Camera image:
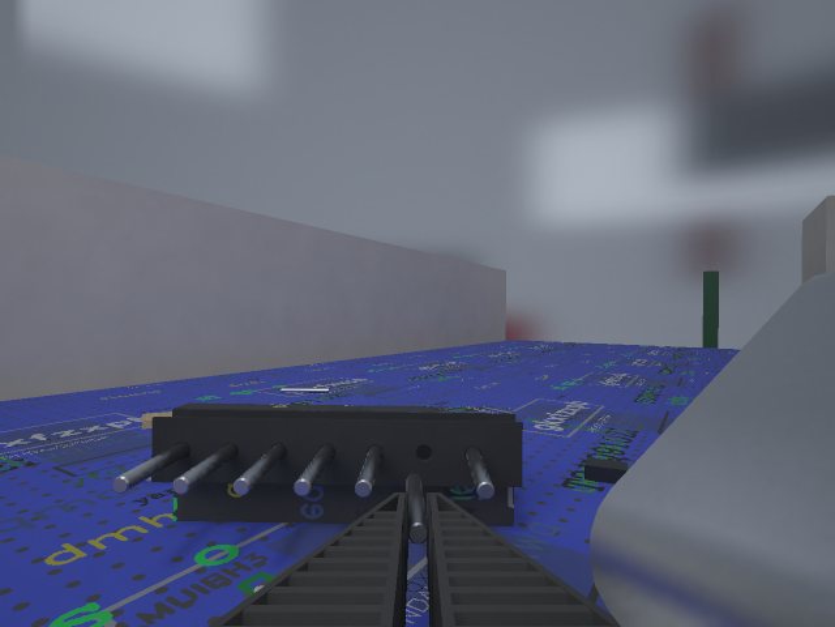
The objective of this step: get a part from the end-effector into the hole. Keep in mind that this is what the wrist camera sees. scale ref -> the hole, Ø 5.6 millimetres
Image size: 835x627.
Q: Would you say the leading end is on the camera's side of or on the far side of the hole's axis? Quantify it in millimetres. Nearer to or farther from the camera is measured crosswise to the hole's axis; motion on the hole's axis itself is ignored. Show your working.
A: Leading end at (413, 480), hole at (424, 453)
Gap along the axis ≈ 9.3 mm
Pushed straight in, it lands at (414, 471)
Its miss has a component of 18.6 px away from the camera
Scale that way ≈ 2.62 px/mm
Offset = 18.6 / 2.62 = 7.1 mm
=> far side, 7.1 mm
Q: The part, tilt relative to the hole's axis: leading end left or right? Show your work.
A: Leading end at (413, 480)
50 mm back along its center line: (418, 531)
If it were straight, that would be at (409, 550)
The difference has a component of 7.6 px right
At about 3.91 px/mm, that's 7.6 / 3.91 = 1.9 mm
Its back end leans asin(1.9 / 50) = 2° that way, so its leading end points left
=> left
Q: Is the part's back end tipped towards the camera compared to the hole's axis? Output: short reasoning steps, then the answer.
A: If it were straight, the part would be seen about 20° from end-on
It's seen about 14° from end-on
Its back end leans 20 - 14 = 6° towards the camera, so its leading end points away from the camera
=> yes
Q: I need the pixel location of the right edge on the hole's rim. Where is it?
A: (431, 453)
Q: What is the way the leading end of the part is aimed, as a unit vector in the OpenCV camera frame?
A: [-0.03, 0.09, 1.00]
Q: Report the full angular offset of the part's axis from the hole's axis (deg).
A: 6°
